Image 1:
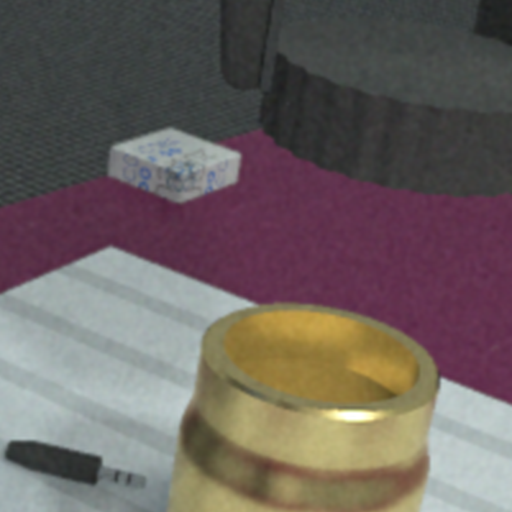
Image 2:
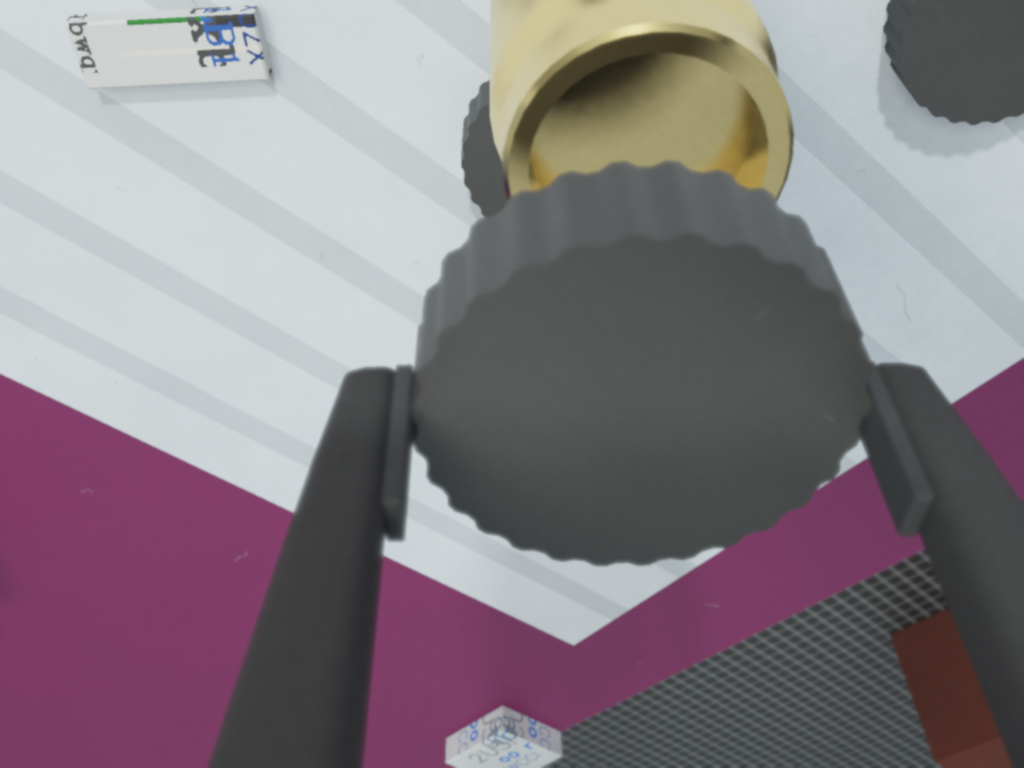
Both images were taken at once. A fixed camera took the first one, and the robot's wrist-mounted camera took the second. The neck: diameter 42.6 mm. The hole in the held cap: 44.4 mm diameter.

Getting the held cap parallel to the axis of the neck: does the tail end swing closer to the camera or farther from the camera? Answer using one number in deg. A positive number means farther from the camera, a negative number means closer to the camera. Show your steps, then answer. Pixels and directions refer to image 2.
Leading end at (626, 347)
10 mm back along its center line: (636, 406)
If it were straight, that would be at (636, 406)
The difference has a component of 0.3 px closer to the camera
At about 6.59 px/mm, that's 0.3 / 6.59 = 0.0 mm
Its tail end leans asin(0.0 / 10) = 0° that way
So: 0
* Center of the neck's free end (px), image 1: (321, 354)
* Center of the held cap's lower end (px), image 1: (406, 140)
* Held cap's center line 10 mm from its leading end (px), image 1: (418, 79)
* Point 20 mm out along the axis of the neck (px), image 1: (342, 249)
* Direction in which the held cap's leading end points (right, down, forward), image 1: [-0.12, 0.85, 0.51]
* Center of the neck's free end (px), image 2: (647, 169)
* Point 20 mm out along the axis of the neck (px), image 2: (666, 246)
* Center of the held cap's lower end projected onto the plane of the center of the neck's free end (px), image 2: (598, 173)
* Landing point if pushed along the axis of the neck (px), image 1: (361, 355)
